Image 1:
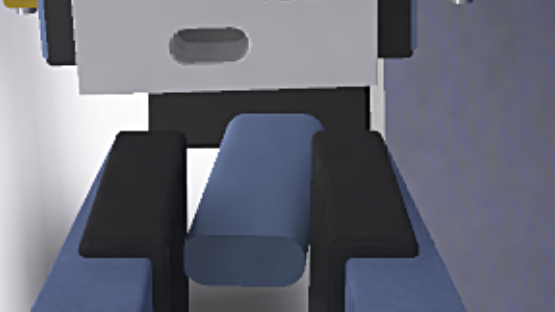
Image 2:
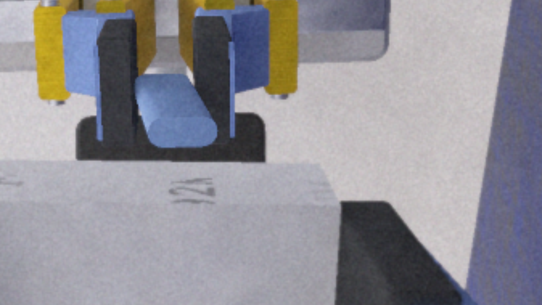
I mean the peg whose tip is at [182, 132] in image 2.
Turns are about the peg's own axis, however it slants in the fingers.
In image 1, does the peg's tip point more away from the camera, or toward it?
away

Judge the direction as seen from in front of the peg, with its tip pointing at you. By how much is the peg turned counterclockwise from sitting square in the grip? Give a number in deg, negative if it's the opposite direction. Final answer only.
-2

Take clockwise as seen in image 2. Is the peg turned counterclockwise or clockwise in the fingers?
clockwise
